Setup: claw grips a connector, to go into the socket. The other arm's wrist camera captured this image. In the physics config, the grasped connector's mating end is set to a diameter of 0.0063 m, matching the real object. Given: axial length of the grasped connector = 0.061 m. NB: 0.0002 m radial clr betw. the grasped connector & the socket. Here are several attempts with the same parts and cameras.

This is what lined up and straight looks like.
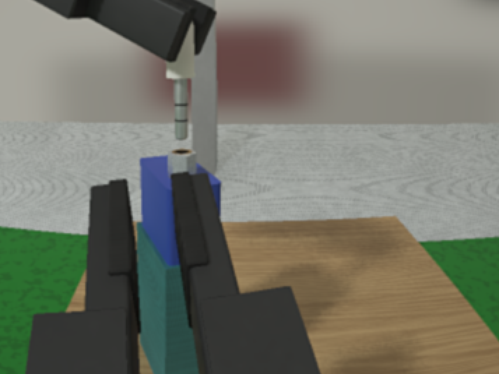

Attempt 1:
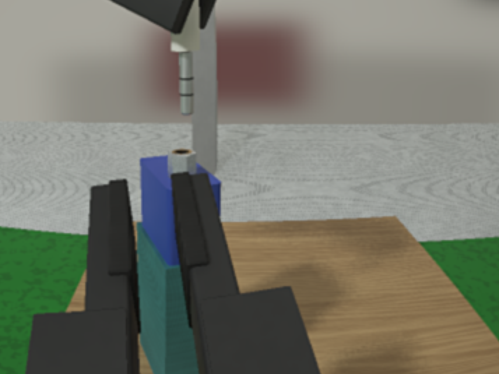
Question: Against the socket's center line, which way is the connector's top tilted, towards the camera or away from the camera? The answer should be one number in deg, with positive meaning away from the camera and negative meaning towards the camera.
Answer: 0.0
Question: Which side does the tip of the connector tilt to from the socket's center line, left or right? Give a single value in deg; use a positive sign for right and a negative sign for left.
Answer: 0.0
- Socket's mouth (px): (181, 151)
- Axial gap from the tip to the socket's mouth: 19.0 mm

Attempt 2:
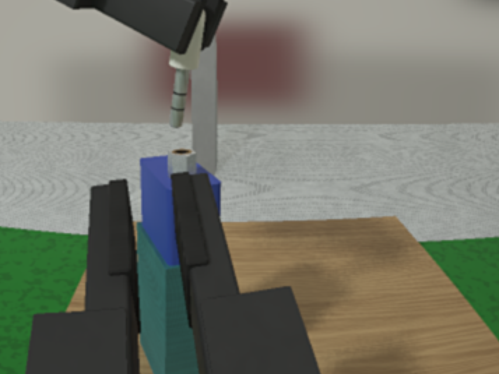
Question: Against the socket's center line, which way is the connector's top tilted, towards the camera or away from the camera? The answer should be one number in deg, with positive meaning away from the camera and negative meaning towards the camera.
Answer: -8.6
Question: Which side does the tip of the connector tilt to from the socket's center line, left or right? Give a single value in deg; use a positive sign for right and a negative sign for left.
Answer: -8.6
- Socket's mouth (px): (181, 151)
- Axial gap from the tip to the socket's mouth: 13.0 mm

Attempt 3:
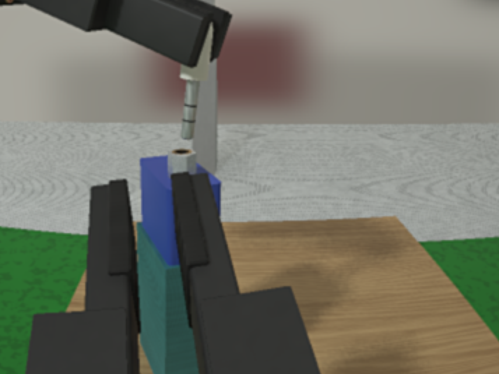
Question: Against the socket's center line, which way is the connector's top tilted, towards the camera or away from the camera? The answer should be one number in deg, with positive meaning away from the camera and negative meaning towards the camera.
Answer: -1.4
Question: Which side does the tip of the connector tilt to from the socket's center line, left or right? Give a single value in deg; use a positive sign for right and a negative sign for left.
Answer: -7.3
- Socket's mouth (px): (181, 151)
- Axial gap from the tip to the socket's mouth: 5.3 mm

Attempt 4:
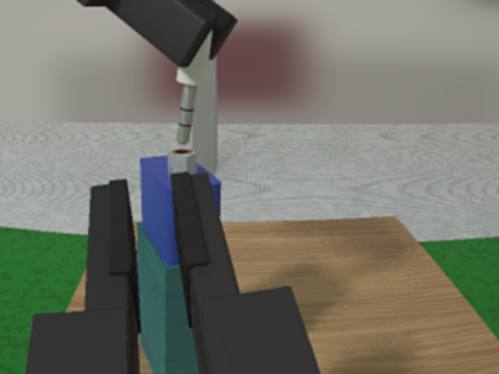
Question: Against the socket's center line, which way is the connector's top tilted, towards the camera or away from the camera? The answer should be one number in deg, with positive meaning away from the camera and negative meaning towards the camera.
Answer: -4.9
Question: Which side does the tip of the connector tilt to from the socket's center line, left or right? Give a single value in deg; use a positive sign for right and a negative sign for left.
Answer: -8.4
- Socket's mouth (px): (181, 151)
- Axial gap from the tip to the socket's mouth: 5.2 mm

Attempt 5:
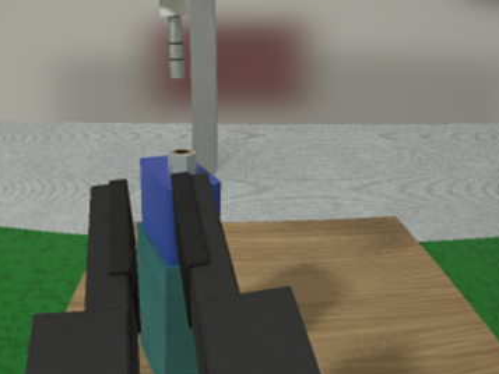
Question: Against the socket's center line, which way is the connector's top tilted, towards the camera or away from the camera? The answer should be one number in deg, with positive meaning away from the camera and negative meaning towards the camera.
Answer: -2.7
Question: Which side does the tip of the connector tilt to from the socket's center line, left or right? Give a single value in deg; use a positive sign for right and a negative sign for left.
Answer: 0.9
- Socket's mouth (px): (181, 151)
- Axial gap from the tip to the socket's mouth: 35.5 mm
